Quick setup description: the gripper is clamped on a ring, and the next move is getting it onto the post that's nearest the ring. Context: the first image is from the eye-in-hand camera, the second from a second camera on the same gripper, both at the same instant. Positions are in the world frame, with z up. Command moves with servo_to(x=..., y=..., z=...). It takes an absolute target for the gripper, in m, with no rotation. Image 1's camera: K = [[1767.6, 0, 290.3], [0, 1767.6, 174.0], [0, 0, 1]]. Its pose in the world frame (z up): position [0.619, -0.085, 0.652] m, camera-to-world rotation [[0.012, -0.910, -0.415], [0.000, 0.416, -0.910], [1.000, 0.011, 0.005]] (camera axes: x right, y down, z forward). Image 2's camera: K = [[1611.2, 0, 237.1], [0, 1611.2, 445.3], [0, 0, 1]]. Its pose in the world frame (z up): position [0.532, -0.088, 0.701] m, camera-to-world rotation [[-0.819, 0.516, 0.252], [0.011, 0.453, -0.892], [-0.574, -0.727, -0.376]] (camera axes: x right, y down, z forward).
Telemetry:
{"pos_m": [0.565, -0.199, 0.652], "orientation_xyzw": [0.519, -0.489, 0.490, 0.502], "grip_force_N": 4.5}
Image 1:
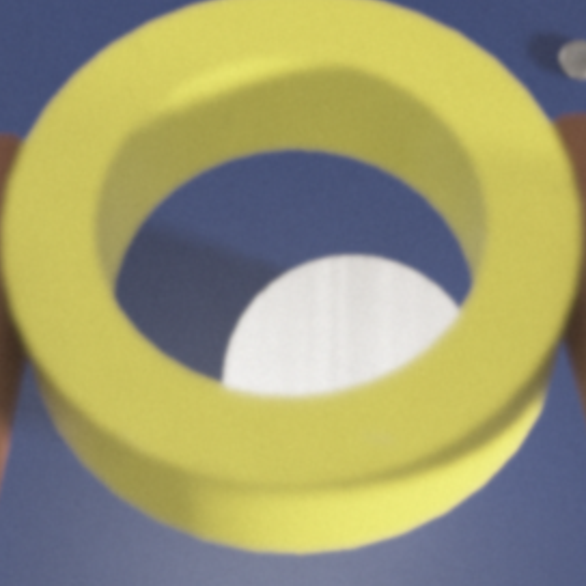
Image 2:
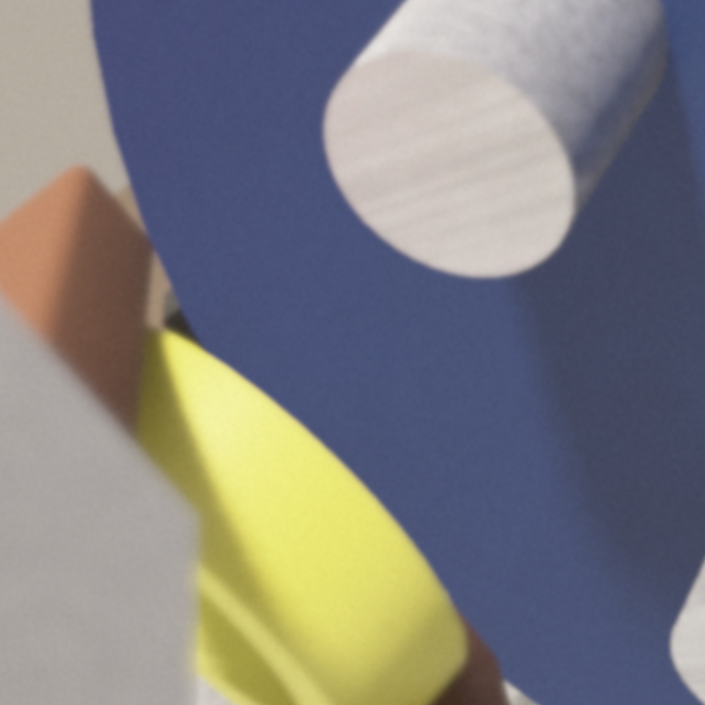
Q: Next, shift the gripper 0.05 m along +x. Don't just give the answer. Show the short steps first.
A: Now at [0.565, -0.199, 0.652]
Move by [0.050, 0.000, 0.000]
x: 0.565 + 0.050 = 0.615
y: -0.199 + 0.000 = -0.199
z: 0.652 + 0.000 = 0.652
Final answer: servo_to(x=0.615, y=-0.199, z=0.652)
